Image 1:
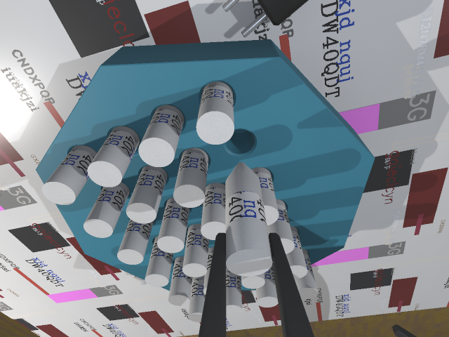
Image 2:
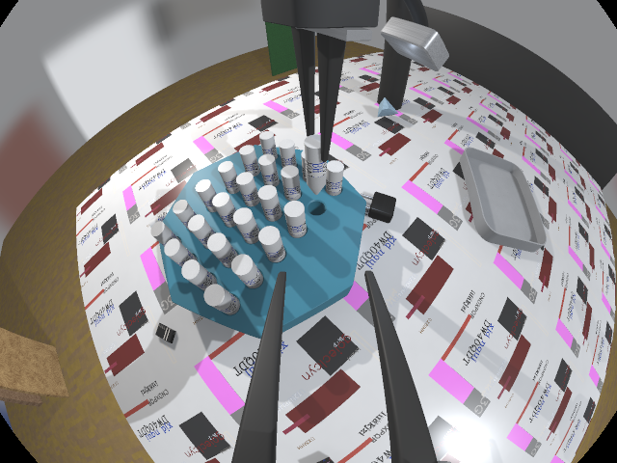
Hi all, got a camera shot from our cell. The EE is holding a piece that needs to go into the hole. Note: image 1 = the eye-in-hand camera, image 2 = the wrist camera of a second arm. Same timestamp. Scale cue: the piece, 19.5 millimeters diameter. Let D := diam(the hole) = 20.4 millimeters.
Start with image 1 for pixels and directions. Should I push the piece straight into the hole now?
Yes. It's lined up and straight, so guide it straight in.
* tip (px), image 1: [241, 165]
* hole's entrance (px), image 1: [240, 142]
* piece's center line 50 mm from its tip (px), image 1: [246, 228]
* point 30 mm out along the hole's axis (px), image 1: [241, 169]
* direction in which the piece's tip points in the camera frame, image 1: [0.00, -0.61, 0.79]
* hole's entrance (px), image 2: [316, 207]
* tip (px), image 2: [316, 192]
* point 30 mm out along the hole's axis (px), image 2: [316, 190]
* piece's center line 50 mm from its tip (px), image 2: [316, 157]
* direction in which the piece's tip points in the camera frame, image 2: [0.03, 0.54, 0.84]
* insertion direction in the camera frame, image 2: [0.04, 0.54, 0.84]
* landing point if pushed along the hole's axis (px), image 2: [316, 207]
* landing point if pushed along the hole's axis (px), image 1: [239, 142]
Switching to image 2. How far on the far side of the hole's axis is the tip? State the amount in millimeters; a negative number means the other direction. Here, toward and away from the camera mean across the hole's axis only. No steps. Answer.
0.3
